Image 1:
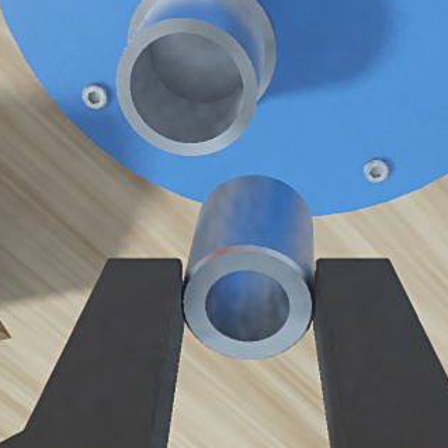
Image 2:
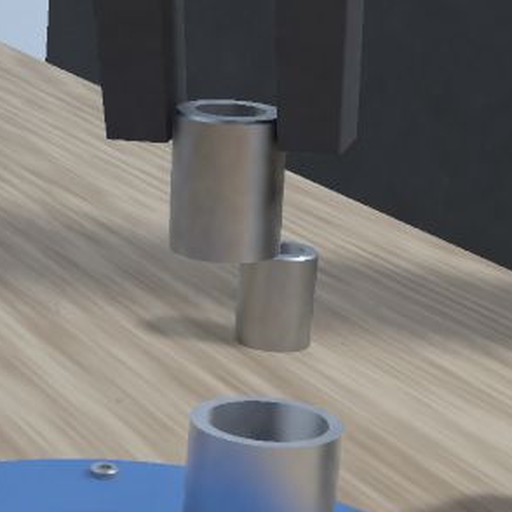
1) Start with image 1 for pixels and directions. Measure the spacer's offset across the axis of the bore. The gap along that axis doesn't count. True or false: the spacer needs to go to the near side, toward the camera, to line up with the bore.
True
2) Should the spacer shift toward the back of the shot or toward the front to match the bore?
Toward the front
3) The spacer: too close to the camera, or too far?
Too far
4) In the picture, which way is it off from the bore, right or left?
right
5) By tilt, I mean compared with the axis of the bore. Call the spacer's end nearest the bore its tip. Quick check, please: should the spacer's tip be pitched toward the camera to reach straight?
Yes
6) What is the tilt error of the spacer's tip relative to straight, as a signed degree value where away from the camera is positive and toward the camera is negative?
+3°
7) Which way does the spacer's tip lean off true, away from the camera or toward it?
Away
